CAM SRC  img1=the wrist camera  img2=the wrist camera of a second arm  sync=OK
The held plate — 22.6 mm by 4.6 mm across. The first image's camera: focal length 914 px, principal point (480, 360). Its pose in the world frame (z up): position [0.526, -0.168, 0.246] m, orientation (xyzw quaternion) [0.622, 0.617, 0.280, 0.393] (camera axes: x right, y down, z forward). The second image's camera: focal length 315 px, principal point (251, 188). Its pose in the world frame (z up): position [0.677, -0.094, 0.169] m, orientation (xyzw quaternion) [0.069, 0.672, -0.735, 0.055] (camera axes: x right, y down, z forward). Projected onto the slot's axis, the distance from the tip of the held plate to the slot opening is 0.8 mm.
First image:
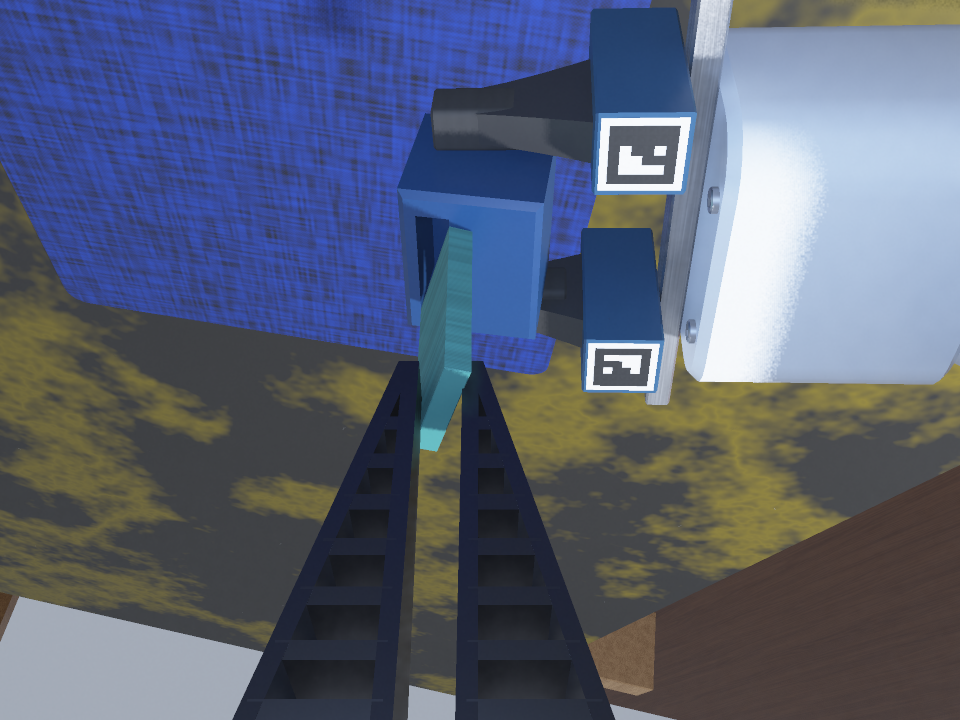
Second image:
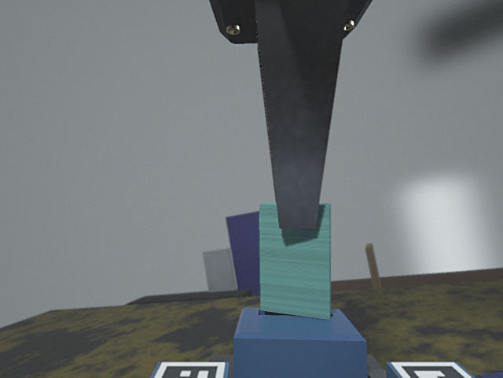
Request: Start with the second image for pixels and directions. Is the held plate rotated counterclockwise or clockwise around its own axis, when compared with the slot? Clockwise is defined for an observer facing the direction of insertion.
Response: Clockwise
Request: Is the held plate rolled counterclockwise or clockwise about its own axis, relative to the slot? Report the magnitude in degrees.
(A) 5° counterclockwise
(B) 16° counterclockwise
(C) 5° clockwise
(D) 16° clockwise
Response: D
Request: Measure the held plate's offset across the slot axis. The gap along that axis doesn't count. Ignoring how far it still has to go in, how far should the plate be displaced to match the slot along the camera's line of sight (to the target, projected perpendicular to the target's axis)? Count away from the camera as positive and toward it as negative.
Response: +2.5 mm
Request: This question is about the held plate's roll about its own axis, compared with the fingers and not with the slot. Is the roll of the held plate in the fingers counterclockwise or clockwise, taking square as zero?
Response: Clockwise
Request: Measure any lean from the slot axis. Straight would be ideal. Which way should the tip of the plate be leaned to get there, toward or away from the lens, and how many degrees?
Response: Toward the lens, 9°
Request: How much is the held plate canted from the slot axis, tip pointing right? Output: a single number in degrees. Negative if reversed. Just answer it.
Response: 0
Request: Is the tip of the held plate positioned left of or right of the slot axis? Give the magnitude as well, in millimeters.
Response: 0.2 mm right
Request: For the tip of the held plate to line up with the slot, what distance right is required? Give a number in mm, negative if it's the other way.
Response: -0.2
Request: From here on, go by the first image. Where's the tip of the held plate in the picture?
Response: (445, 270)
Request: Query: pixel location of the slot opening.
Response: (434, 266)
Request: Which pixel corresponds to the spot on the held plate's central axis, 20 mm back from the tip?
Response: (443, 344)
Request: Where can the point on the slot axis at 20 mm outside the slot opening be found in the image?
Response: (413, 337)
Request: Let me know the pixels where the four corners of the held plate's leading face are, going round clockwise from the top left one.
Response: (449, 225), (472, 230), (442, 312), (421, 307)
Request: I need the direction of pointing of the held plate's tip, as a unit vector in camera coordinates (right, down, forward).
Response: [0.00, -0.74, 0.67]
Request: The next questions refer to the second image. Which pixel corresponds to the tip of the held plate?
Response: (295, 312)
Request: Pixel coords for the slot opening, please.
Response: (294, 312)
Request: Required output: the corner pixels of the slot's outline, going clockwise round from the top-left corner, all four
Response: (258, 309), (329, 310), (333, 316), (258, 314)
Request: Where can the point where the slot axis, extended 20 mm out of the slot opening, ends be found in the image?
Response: (294, 252)
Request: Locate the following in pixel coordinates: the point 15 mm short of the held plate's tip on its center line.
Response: (295, 267)
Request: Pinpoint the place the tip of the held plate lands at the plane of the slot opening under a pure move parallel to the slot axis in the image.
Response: (295, 314)
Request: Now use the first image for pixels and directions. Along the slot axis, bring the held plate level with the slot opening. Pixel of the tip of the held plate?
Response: (446, 268)
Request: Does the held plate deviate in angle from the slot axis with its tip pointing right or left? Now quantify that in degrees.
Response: 9° left
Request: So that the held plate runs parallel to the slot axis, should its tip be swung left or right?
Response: Right
